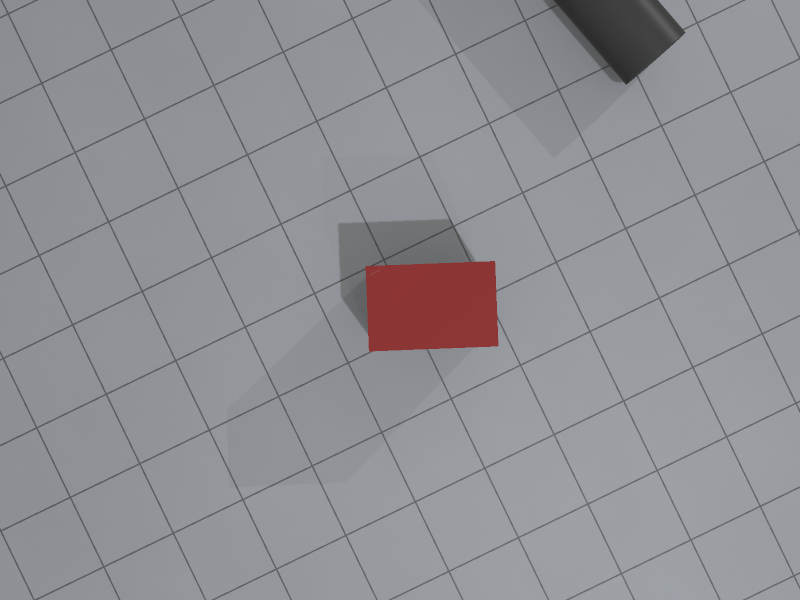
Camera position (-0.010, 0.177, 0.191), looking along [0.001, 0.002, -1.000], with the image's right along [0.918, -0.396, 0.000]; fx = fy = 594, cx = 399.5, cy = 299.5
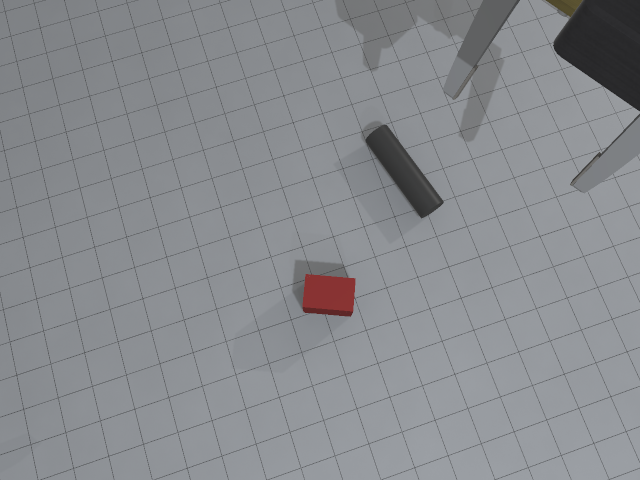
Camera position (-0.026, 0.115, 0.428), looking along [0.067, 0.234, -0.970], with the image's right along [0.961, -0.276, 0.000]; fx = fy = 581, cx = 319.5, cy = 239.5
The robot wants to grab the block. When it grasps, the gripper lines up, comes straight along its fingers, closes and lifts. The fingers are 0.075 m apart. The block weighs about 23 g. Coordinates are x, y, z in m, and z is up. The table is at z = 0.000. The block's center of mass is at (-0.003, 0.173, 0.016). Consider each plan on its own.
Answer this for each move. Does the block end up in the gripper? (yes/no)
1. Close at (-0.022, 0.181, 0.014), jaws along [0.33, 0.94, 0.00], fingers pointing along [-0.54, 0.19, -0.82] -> yes
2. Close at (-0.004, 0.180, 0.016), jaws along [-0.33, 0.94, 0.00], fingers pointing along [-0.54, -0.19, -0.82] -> yes
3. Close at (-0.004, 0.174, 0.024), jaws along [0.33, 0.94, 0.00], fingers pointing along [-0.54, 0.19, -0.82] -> yes
